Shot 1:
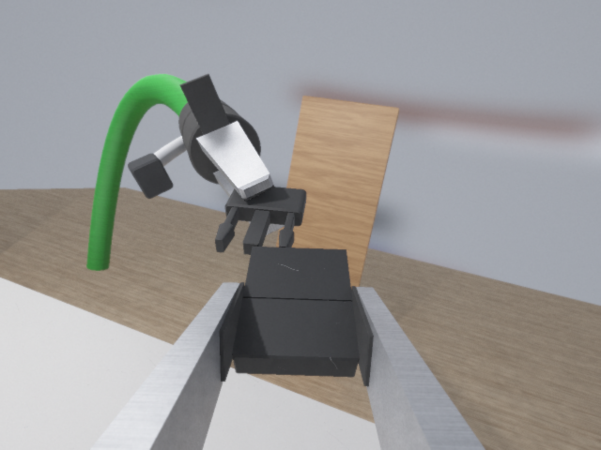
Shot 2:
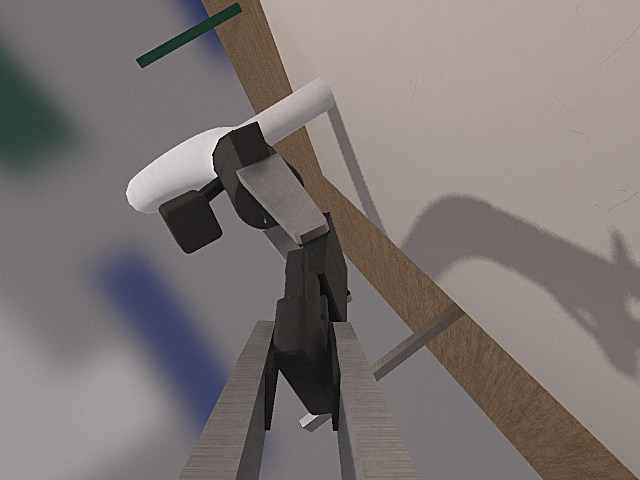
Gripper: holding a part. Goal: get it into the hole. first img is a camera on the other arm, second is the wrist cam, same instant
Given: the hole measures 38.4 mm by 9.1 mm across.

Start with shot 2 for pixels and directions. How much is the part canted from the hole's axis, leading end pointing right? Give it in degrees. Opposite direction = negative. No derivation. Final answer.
-5
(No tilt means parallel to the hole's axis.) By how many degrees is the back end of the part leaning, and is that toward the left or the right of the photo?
5°, toward the right.
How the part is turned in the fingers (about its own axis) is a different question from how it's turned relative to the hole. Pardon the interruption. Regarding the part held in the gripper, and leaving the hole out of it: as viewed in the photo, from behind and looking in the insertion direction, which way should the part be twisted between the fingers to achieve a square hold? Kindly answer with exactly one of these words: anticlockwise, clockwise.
clockwise
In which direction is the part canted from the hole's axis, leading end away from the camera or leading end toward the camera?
toward
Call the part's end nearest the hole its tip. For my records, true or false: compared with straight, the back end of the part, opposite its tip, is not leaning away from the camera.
False
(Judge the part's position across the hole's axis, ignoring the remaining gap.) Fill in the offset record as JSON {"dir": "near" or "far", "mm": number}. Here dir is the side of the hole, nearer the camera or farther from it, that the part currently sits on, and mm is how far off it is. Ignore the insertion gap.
{"dir": "near", "mm": 20.6}
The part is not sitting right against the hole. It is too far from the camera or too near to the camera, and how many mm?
Too near to the camera, by 20.6 mm.
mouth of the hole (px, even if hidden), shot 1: [299, 256]
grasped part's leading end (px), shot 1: [250, 249]
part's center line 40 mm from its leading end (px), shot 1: [267, 202]
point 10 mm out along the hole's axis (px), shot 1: [299, 241]
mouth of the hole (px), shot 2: [323, 307]
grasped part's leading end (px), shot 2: [308, 277]
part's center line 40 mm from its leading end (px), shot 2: [307, 360]
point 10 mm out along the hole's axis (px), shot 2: [322, 323]
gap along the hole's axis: 3.5 mm
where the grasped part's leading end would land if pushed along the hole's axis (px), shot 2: [309, 272]
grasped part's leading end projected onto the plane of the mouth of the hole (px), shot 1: [249, 254]
